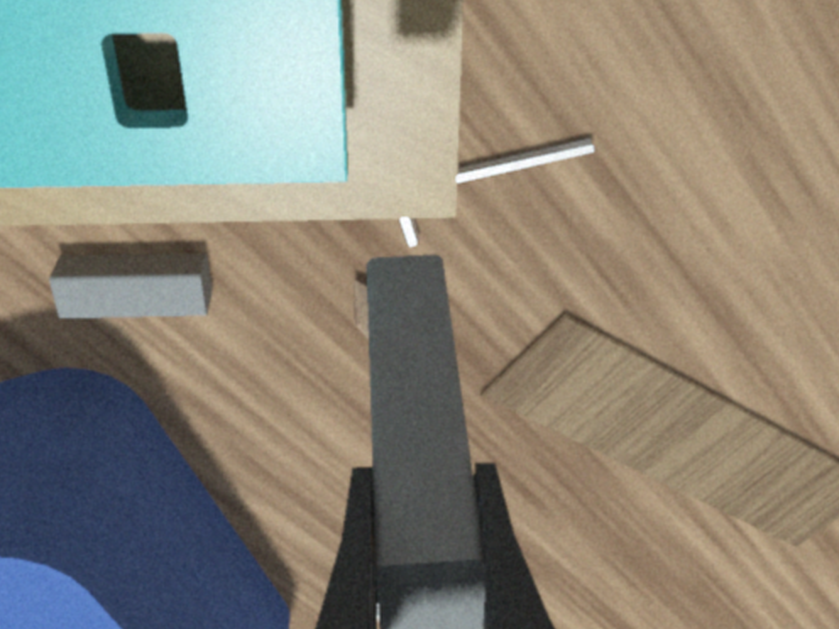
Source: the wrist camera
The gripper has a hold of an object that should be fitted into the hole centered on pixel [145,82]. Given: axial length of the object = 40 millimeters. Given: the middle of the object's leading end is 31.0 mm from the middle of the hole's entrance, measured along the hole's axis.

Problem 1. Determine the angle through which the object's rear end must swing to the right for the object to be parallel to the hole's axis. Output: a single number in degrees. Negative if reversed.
-2
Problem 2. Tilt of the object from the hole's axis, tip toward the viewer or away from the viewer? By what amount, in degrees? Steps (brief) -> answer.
If it were straight, the object would be seen about 43° from end-on
It's seen about 45° from end-on
Its rear end leans 45 - 43 = 2° away from the viewer, so its tip points toward the viewer
Final answer: toward, 2 degrees
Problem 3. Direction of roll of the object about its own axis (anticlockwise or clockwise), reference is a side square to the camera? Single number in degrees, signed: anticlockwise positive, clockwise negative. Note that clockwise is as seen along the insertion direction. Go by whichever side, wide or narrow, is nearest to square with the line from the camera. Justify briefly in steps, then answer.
Across its tip, its midline runs from (368, 300) to (443, 296)
Square to the camera, that would run from (368, 301) to (443, 295)
So it's rolled about 2° clockwise
Final answer: -2
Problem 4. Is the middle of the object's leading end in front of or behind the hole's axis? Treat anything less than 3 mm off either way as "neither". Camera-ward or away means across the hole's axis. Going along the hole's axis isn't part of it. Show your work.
Tip at (405, 298), hole at (145, 82)
Gap along the axis ≈ 31.0 mm
Pushed straight in, it lands at (400, 167)
Its miss has a component of 38.5 px away from the viewer
Scale that way ≈ 5.3 px/mm
Offset = 38.5 / 5.3 = 7.3 mm
Final answer: behind
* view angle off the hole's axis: 32 degrees
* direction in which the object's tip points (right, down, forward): [-0.05, -0.53, 0.85]
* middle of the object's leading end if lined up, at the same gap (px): (87, 202)
